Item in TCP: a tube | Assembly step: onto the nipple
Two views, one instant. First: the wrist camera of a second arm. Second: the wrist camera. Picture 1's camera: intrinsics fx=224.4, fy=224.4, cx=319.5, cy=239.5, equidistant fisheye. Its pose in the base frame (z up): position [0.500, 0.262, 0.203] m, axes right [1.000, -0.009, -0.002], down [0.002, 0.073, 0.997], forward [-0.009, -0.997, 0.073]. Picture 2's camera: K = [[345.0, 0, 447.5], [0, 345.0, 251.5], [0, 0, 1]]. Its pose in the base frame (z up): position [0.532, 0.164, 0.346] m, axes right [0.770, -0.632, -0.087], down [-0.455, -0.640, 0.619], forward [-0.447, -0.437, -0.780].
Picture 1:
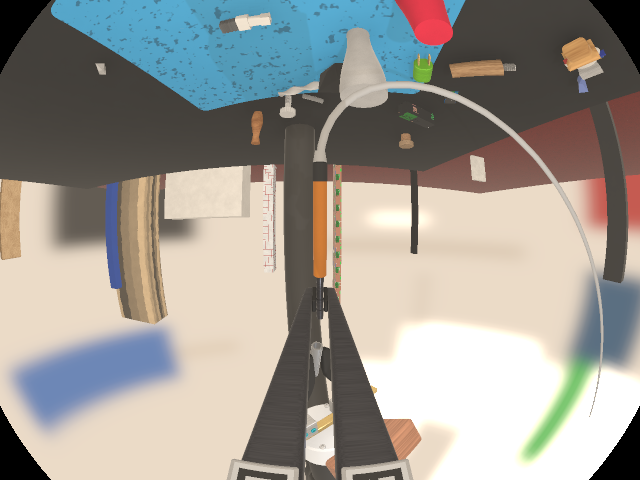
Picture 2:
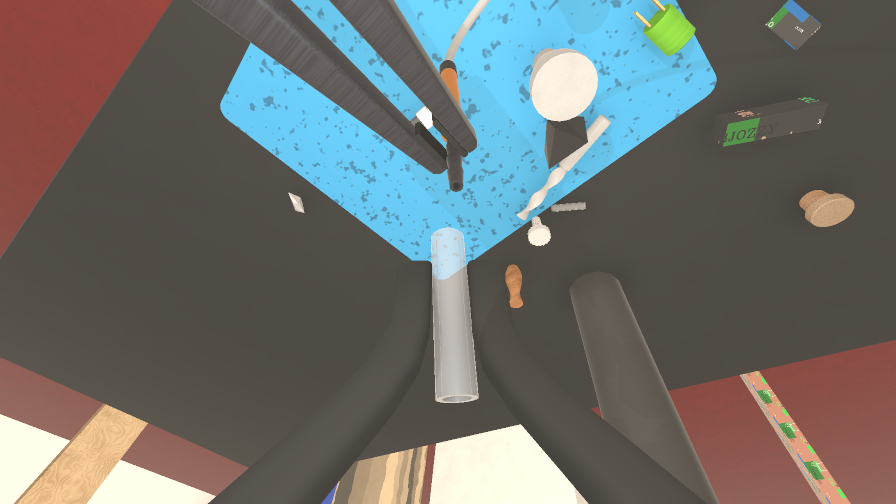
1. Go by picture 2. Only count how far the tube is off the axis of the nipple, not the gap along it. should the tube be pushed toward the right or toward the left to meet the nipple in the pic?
toward the right
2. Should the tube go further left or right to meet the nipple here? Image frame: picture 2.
right
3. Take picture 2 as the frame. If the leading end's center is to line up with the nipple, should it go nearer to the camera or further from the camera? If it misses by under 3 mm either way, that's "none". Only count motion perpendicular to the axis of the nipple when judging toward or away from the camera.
none
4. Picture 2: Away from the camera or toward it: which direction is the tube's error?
Toward the camera.
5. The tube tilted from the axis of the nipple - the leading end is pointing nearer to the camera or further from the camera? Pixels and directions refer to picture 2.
Nearer
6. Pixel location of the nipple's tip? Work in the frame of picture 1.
(319, 318)
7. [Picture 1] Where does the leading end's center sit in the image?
(317, 345)
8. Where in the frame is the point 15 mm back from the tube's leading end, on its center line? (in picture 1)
(315, 358)
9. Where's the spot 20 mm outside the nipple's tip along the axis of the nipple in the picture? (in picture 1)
(319, 342)
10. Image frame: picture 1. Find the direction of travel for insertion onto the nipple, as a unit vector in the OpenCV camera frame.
[0.00, -0.97, -0.25]
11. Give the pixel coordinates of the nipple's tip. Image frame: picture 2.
(456, 186)
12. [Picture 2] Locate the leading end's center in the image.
(447, 236)
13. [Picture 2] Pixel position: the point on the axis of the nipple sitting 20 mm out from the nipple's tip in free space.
(460, 236)
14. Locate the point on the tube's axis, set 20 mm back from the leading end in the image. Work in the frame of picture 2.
(452, 317)
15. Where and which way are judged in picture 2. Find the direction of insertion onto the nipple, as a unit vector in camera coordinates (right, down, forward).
[-0.03, -0.72, 0.69]
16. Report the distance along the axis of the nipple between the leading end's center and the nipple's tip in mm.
21 mm
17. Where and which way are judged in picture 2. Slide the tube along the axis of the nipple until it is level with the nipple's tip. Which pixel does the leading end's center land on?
(445, 183)
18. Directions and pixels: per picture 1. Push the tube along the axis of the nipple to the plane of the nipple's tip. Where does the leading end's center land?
(316, 320)
